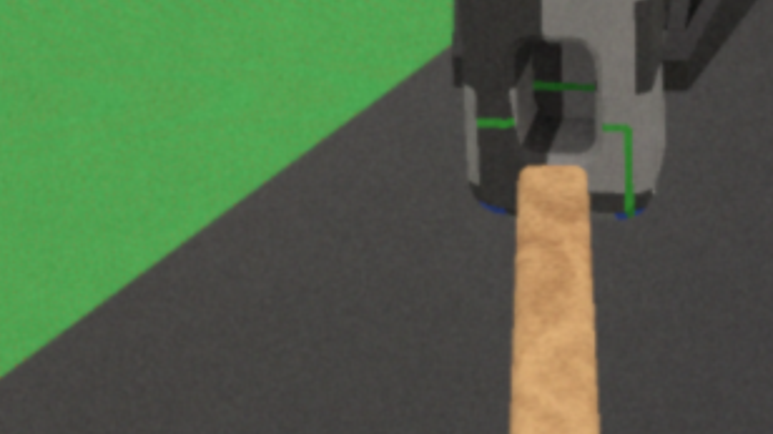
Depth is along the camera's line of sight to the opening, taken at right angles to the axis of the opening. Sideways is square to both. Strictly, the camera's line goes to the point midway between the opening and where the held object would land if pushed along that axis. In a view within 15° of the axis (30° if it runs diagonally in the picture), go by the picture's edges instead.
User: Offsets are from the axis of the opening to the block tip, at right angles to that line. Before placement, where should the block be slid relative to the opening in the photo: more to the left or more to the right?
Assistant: It should be slid more to the left.
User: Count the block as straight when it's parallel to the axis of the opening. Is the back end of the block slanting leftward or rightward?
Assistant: It slants rightward.
